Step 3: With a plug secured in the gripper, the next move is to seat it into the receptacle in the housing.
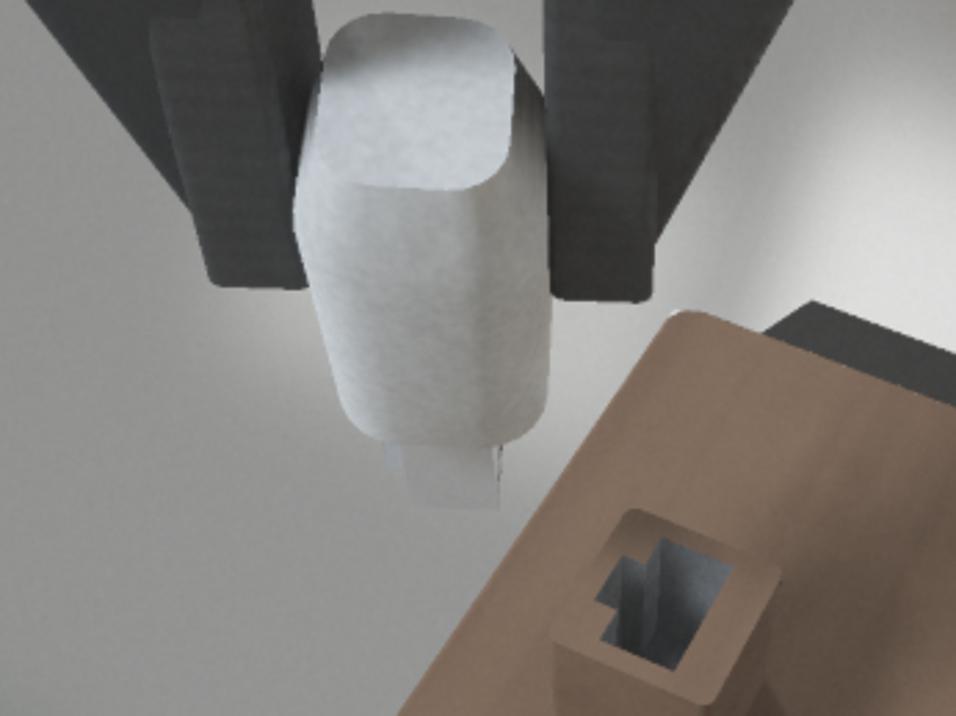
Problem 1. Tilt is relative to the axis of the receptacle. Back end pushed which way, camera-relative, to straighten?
Away from the camera.
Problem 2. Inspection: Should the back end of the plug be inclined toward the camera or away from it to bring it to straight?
The back end should be inclined 13° away from the camera.
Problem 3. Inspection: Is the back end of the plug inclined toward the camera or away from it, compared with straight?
The back end is inclined 13° toward the camera.
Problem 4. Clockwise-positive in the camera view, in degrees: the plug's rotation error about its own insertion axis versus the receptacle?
-26°
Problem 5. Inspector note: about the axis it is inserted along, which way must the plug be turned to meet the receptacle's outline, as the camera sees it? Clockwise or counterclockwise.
clockwise
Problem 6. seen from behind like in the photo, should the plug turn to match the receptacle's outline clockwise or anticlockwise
clockwise
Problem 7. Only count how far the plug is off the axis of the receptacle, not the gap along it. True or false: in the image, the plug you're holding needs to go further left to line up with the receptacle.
False
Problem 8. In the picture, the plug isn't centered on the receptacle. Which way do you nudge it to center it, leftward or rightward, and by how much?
Rightward, 16.6 mm
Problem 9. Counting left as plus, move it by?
-16.6 mm
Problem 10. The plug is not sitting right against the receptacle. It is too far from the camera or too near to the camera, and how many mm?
Too far from the camera, by 7.0 mm.
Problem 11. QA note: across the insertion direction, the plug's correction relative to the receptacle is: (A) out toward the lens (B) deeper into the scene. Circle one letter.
A
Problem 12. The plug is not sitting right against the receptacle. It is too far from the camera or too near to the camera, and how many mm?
Too far from the camera, by 7.0 mm.
